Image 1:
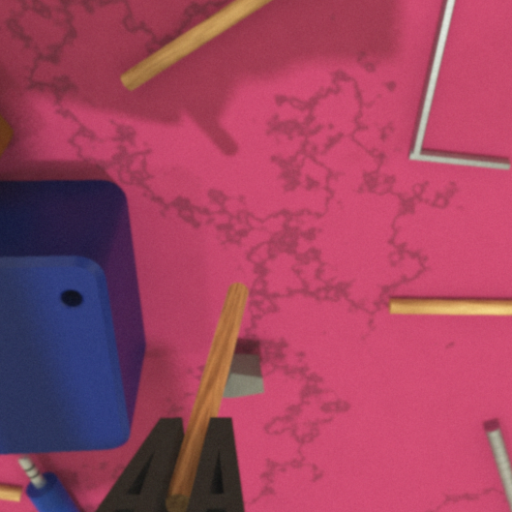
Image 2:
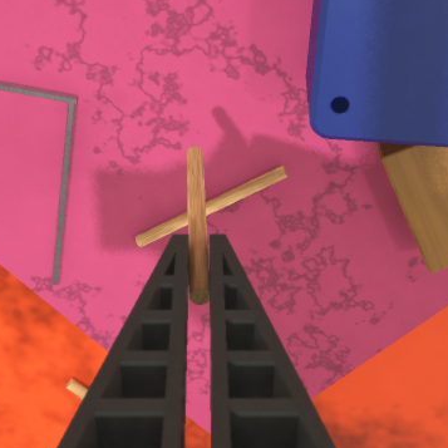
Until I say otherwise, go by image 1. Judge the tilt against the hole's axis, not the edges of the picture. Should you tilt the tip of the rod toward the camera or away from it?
toward
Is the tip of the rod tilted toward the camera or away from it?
away
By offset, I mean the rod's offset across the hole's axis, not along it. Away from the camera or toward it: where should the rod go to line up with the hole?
Away from it
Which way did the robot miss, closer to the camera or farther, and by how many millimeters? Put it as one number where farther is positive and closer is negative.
-20.1 mm
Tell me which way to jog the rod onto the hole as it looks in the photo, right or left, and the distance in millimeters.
Left, 34.8 millimeters
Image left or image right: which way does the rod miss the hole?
Image right
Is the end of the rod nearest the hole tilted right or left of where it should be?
right
